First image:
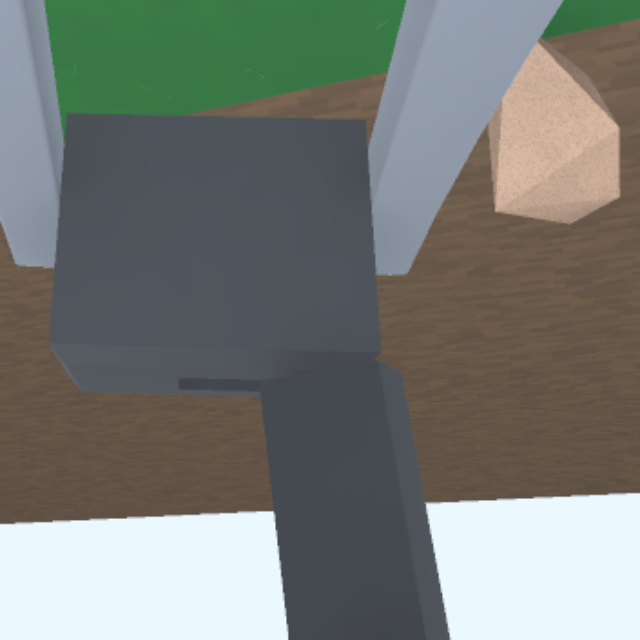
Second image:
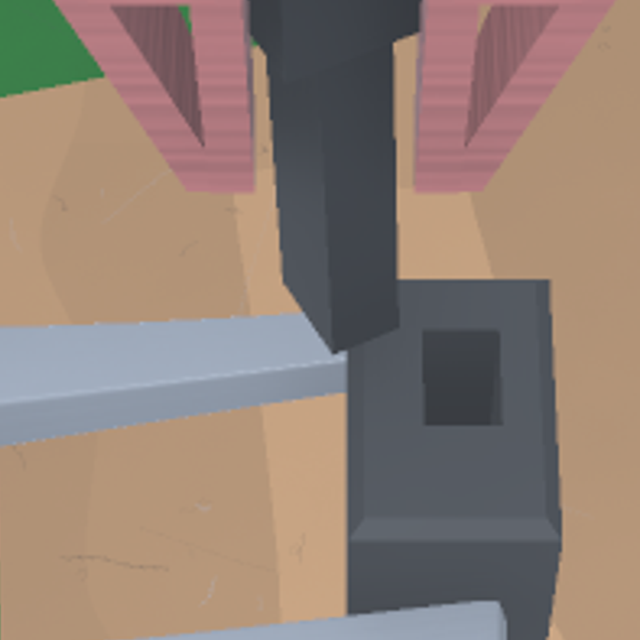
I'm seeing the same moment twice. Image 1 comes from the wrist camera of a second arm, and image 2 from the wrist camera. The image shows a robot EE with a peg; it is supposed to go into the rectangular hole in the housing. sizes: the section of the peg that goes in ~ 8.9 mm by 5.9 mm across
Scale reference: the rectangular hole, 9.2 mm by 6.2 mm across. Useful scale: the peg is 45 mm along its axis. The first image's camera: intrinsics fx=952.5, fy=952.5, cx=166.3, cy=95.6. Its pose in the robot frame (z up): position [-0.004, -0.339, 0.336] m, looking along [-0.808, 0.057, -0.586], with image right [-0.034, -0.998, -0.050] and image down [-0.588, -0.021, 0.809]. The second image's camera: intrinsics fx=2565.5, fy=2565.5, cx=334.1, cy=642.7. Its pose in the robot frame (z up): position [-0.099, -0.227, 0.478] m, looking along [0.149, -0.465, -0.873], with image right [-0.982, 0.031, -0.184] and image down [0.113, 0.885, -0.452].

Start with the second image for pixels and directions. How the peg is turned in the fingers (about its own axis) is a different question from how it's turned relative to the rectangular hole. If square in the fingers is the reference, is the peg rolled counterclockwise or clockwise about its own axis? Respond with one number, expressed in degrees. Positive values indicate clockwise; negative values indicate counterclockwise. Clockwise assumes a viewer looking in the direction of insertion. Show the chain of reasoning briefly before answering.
Across its leading end, its midline runs from x=307, y=318 to x=373, y=291
Square in the fingers, that would run from x=303, y=305 to x=377, y=304
So it's rolled about 27° counterclockwise
So: -27
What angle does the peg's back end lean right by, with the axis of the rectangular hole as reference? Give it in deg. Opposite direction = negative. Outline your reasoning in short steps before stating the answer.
Leading end at x=340, y=304
20 mm back along its center line: x=331, y=121
If it were straight, that would be at x=340, y=142
The difference has a component of 10.3 px left
At about 13.6 px/mm, that's 10.3 / 13.6 = 0.8 mm
Its back end leans asin(0.8 / 20) = 2° that way, so its leading end points right
So: -2
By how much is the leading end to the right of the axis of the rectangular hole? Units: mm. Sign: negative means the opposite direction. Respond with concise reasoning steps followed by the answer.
Leading end at x=340, y=304, rectangular hole at x=462, y=377
Gap along the axis ≈ 0.7 mm
Pushed straight in, it lands at x=340, y=309
Its miss has a component of 124.3 px left
Scale that way ≈ 12.54 px/mm
Offset = 124.3 / 12.54 = 9.9 mm
So: -9.9
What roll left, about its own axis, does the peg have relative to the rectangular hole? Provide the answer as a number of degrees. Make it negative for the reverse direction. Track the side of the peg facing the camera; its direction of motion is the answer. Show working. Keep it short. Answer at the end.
Across its leading end, its midline runs from x=307, y=318 to x=373, y=291
Matched to the rectangular hole, that would run from x=303, y=305 to x=377, y=304
So it's rolled about 27° right
So: -27
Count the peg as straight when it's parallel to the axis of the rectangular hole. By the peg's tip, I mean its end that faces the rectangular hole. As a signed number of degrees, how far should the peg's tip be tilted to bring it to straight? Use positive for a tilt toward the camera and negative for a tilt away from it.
-6°
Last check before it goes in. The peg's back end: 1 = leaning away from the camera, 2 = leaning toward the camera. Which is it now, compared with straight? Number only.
1
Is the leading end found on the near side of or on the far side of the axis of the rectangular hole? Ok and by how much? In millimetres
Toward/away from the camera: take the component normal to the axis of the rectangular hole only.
Far side, 6.1 mm
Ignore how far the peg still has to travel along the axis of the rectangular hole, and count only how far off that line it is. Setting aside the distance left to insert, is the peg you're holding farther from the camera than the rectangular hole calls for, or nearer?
Farther
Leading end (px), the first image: x=330, y=376
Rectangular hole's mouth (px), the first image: x=234, y=385
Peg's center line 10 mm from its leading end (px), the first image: x=353, y=526
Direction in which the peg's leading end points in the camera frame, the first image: [-0.07, -0.89, 0.46]
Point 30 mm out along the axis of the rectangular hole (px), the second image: x=481, y=128
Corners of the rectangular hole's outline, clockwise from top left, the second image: x=422, y=329, x=499, y=329, x=502, y=425, x=423, y=425
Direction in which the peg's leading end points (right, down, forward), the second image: [0.03, 0.57, 0.82]
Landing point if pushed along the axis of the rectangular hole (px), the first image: x=330, y=367
